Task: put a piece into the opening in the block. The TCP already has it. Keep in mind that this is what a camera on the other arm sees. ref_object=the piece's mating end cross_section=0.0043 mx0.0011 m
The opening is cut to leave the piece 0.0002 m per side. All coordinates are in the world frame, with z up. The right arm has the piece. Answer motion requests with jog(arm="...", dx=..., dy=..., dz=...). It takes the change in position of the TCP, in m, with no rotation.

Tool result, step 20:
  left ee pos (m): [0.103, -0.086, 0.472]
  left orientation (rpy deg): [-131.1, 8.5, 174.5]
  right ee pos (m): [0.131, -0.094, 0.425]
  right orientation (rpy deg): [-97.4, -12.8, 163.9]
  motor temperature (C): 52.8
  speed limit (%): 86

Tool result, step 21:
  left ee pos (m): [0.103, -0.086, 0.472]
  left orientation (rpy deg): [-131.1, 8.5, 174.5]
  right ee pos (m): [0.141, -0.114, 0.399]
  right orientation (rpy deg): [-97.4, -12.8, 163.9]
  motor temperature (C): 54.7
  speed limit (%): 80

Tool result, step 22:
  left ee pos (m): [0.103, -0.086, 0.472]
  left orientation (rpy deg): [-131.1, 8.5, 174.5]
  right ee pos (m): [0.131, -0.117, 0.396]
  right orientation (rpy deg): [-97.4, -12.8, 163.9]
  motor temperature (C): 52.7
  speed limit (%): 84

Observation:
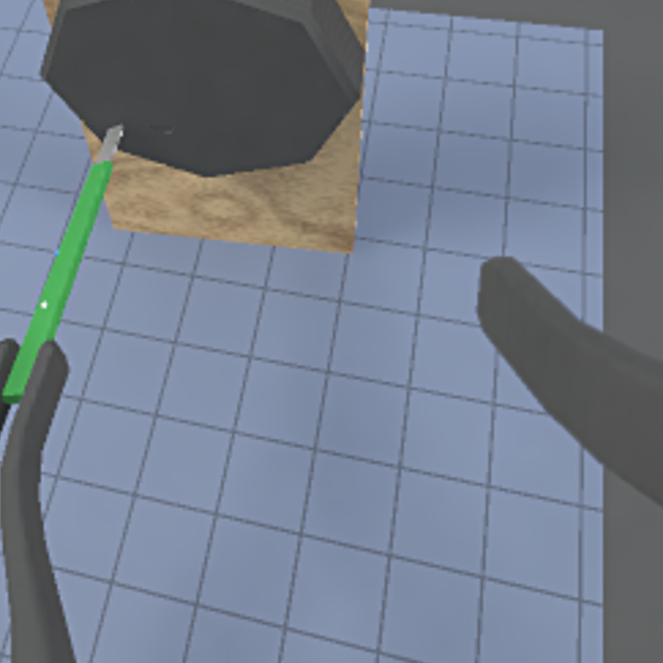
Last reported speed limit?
84%

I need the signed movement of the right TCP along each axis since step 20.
[0.000, -0.023, -0.029]
